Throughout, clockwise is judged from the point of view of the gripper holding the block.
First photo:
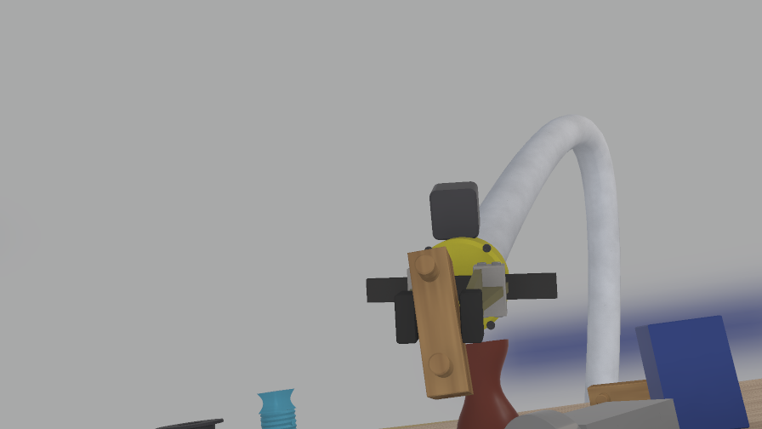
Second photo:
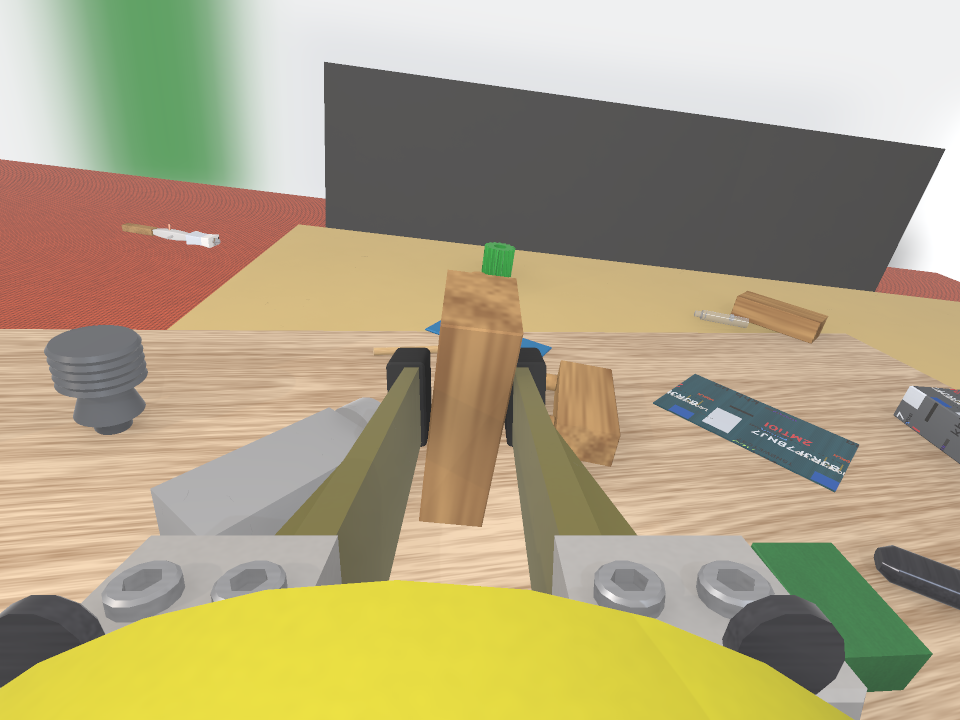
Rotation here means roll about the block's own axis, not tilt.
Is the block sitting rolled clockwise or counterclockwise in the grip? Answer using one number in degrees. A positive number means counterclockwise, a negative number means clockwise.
-8
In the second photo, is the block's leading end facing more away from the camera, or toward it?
away
